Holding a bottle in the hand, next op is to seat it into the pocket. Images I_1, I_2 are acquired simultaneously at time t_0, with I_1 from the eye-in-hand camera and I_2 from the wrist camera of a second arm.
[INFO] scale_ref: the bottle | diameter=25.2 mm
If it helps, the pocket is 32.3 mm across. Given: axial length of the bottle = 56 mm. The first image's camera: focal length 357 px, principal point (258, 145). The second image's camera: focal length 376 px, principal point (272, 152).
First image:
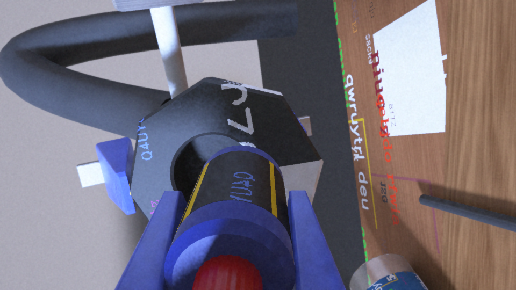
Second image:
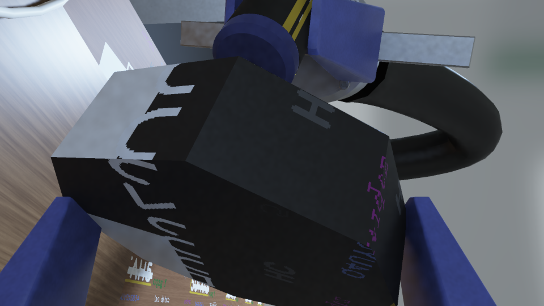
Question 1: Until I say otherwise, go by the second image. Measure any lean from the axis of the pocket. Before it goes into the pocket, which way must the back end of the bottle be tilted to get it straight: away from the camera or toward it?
The back end must be tilted 6.4° toward the camera.
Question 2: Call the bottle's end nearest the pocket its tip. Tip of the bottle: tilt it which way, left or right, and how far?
3.1° to the right
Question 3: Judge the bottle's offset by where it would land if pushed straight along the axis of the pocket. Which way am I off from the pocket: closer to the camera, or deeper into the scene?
Closer to the camera.
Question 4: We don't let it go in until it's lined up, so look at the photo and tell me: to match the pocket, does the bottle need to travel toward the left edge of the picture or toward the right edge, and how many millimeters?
Toward the right edge, 14.2 mm
